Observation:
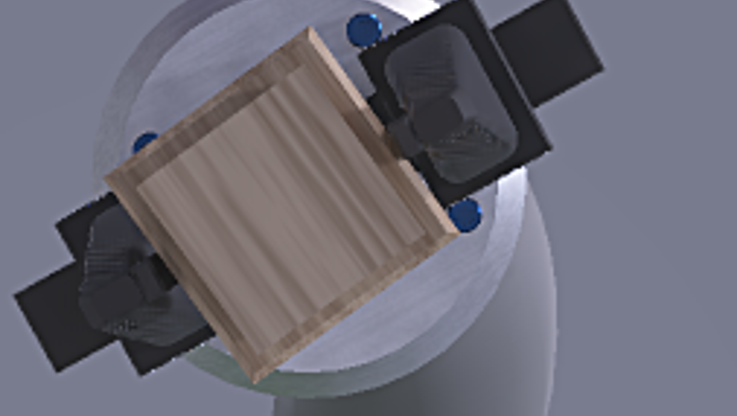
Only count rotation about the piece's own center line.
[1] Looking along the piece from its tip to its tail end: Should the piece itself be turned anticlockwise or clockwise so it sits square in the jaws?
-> clockwise
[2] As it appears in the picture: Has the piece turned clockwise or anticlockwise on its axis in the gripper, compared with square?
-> anticlockwise
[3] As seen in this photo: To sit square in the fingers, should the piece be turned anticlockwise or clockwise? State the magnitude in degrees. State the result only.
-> 7° clockwise
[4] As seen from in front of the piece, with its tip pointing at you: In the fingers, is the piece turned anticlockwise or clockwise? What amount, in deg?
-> 7° anticlockwise
